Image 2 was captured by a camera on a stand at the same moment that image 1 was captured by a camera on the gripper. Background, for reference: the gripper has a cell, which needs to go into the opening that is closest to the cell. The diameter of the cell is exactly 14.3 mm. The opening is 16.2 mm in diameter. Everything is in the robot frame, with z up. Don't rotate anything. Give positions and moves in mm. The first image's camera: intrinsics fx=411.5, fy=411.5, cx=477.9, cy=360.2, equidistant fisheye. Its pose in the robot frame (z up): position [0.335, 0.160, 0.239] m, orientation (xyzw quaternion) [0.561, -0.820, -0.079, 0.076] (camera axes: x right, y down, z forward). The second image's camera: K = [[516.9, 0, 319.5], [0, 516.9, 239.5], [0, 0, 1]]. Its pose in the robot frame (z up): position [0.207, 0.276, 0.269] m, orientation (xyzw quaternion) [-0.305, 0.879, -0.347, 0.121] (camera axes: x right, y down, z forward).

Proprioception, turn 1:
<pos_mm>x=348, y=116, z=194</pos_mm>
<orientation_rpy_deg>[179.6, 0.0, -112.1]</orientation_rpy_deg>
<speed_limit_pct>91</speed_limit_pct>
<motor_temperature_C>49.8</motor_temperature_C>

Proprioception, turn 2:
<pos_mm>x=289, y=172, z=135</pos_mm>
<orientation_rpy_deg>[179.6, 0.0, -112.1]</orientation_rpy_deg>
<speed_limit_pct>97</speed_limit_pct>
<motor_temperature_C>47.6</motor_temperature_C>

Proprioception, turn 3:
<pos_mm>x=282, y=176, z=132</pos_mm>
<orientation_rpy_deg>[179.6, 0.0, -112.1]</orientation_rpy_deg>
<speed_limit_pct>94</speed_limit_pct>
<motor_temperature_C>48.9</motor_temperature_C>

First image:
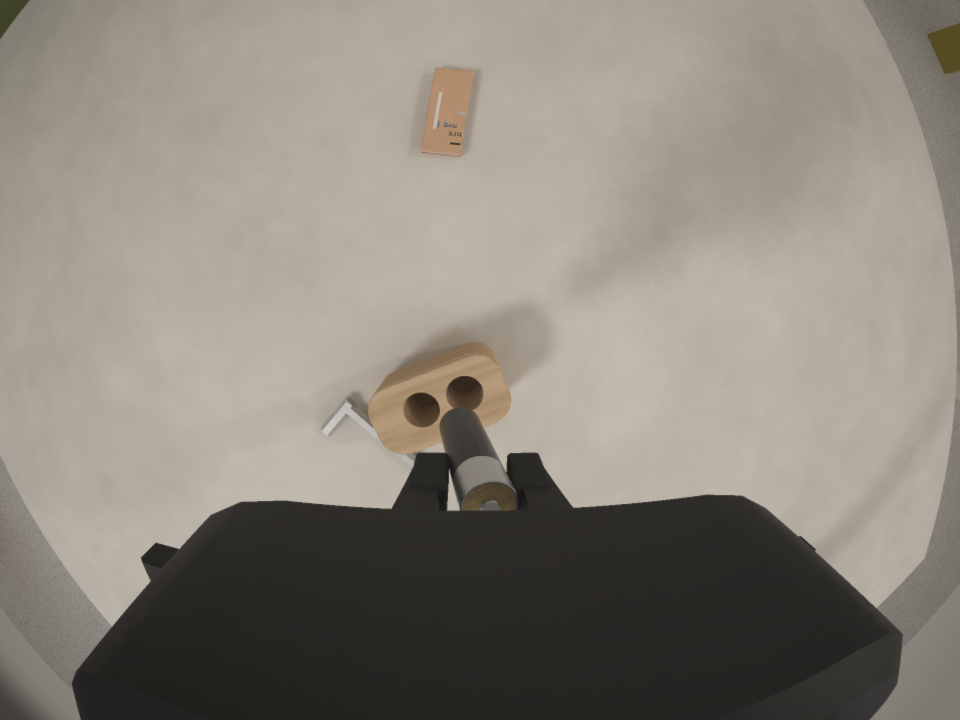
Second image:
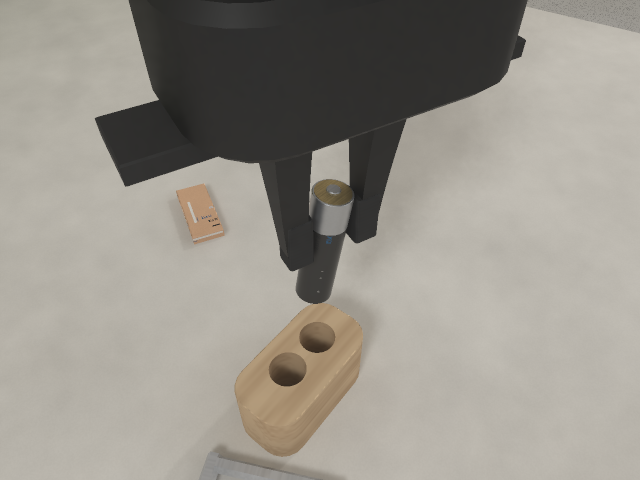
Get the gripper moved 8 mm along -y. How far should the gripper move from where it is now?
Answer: x=0, y=-8, z=0
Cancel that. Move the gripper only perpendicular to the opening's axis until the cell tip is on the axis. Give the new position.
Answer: x=282, y=174, z=132
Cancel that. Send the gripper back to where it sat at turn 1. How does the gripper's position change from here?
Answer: x=66, y=-60, z=62
